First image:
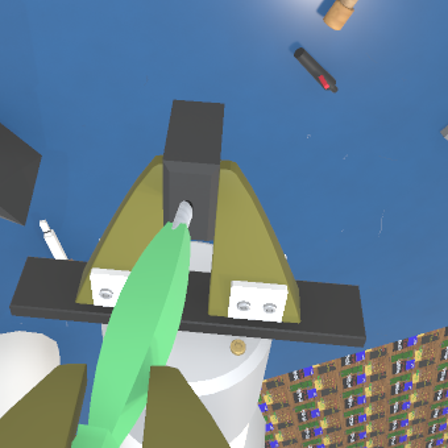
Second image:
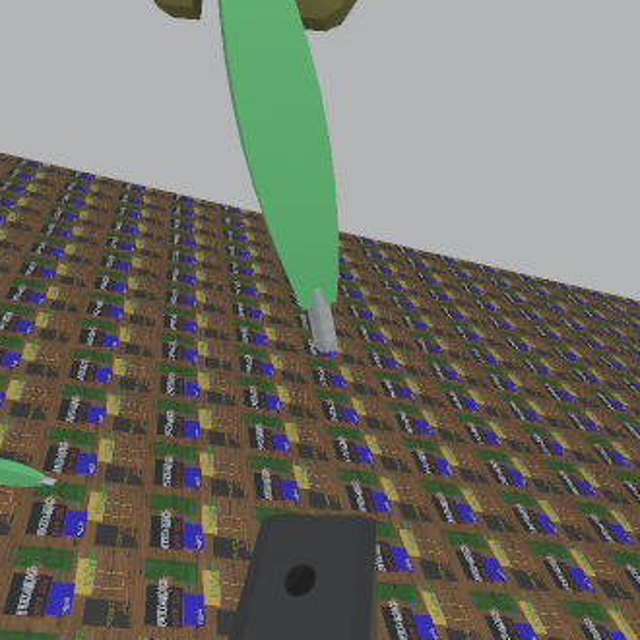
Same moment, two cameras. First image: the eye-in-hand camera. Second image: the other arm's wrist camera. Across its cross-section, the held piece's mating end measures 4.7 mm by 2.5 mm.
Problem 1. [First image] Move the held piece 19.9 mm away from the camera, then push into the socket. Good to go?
No. Tilt the held piece's back end 10 degrees right, pivoting on its tip. Turn it 14 degrees clockwise, as seen from its back end. Then make that move, and push it straight in.

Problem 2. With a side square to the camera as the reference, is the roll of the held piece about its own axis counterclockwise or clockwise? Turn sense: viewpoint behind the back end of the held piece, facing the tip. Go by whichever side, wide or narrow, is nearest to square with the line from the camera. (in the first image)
Counterclockwise

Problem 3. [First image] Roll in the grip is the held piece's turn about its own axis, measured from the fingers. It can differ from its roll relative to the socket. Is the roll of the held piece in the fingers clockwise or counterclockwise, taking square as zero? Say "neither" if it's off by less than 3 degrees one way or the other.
Counterclockwise

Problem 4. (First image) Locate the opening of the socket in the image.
(186, 207)

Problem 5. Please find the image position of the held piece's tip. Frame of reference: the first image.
(186, 209)

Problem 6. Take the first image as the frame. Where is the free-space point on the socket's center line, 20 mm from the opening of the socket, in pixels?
(177, 279)

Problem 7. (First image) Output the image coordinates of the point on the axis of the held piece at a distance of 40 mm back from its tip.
(113, 410)

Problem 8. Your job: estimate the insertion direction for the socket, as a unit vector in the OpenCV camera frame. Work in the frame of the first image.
[0.08, -0.66, 0.75]

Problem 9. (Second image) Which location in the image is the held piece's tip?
(326, 345)

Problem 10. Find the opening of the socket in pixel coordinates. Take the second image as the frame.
(300, 579)

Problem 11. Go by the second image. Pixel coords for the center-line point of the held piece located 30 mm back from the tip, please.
(268, 66)

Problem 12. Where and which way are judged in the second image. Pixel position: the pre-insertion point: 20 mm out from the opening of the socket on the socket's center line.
(292, 395)

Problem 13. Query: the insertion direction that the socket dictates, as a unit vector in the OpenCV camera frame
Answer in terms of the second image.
[-0.02, 0.92, 0.39]

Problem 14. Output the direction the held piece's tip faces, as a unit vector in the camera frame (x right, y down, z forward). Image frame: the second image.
[0.16, 0.91, 0.37]

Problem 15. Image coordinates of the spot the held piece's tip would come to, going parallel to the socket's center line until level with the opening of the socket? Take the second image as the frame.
(329, 478)

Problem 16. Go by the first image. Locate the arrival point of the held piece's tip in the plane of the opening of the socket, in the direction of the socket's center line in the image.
(194, 148)
